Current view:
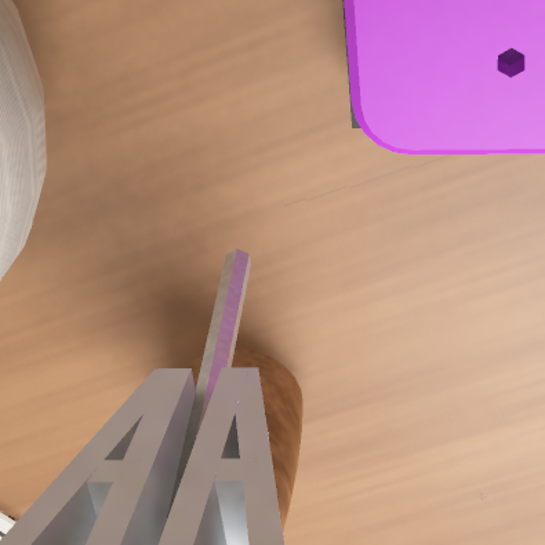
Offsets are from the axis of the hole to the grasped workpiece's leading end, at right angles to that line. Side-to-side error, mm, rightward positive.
-31.1 mm
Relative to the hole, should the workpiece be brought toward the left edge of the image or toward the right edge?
It should be brought toward the right edge.
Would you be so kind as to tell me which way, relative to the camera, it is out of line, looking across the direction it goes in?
Away from the camera
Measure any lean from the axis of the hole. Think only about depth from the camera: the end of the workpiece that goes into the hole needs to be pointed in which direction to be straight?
Away from the camera
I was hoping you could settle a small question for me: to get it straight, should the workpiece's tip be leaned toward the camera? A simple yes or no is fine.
No
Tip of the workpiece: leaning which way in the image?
Left
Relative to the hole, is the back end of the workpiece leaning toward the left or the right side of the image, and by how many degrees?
Toward the right side, 2 degrees
